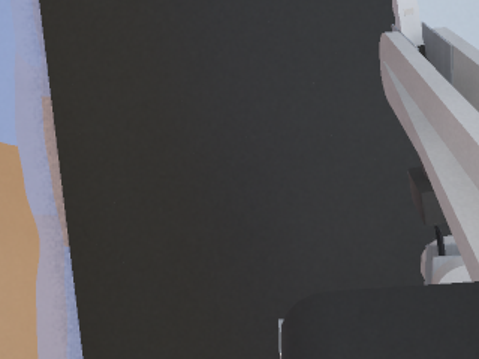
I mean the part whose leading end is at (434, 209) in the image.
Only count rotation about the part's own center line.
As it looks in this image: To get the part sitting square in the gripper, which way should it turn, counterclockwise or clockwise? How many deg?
0°
